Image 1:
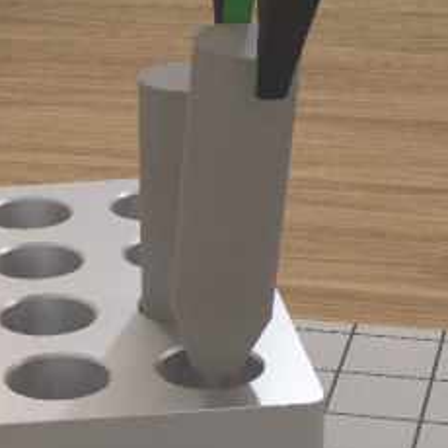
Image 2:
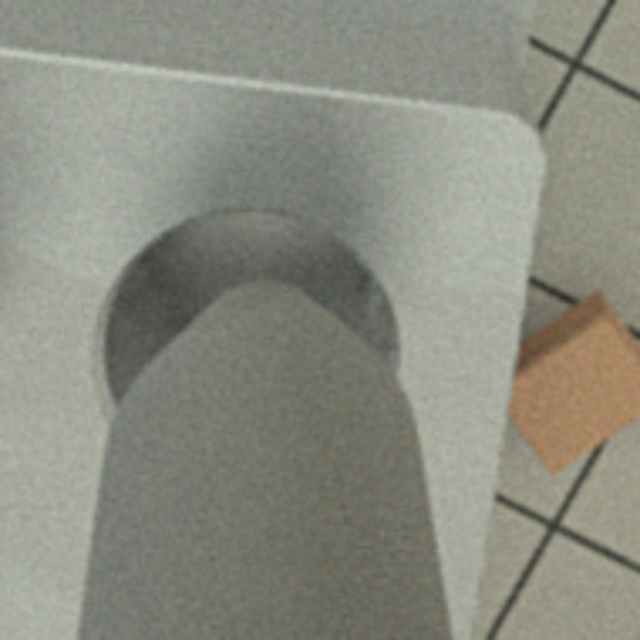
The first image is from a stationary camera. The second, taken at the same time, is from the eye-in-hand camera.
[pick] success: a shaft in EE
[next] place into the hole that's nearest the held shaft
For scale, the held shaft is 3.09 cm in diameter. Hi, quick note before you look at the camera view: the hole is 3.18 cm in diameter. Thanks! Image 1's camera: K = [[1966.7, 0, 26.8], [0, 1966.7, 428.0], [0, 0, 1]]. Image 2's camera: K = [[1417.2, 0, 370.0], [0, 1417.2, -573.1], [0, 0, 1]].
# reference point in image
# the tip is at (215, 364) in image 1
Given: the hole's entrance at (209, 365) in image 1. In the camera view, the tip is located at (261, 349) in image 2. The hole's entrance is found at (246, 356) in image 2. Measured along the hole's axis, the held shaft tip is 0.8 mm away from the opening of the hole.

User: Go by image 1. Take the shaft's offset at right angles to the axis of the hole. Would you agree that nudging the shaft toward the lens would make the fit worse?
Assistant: Yes
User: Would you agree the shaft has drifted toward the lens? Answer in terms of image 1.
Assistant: Yes
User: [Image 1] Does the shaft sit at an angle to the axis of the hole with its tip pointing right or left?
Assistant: left
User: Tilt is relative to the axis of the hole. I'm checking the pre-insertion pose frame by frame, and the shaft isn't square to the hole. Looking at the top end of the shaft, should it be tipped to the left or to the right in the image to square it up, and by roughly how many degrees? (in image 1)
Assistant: To the left, about 4.9°
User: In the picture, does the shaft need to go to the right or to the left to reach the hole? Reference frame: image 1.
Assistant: It needs to go to the left.
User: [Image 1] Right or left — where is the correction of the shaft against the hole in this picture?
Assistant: Left
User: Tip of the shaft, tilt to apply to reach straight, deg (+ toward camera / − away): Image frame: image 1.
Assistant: 2.0°
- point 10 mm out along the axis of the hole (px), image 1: (209, 335)
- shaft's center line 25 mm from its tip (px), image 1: (223, 291)
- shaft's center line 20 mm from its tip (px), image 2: (262, 482)
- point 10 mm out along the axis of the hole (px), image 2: (240, 426)
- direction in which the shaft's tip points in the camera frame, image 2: [-0.08, 0.01, 1.00]
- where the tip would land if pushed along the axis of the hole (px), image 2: (262, 343)
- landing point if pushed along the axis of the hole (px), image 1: (215, 367)
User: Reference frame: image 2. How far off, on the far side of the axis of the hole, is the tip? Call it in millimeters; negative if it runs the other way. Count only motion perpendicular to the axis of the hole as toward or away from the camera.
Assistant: -1.6
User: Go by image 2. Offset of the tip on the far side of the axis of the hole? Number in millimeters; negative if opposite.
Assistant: -1.6
